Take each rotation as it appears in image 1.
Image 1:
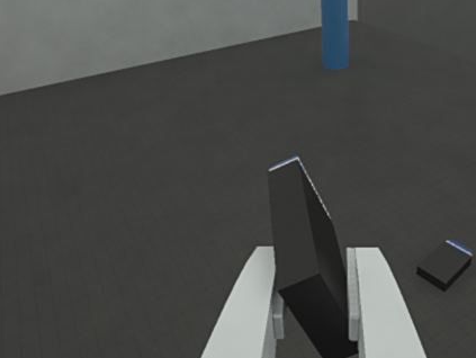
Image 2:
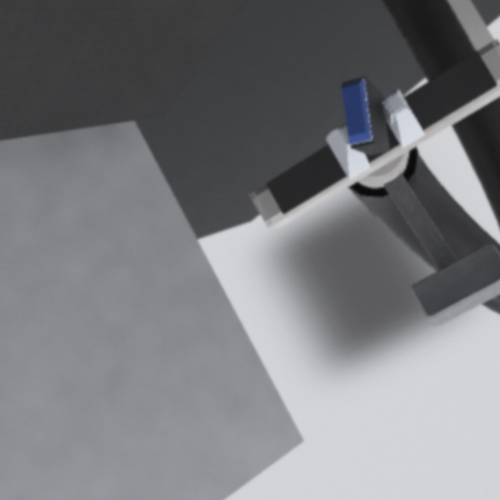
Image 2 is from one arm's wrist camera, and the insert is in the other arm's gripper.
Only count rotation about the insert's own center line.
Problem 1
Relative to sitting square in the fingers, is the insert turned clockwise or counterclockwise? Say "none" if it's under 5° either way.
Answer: counterclockwise
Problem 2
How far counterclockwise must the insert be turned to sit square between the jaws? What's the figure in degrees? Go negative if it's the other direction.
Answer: -22
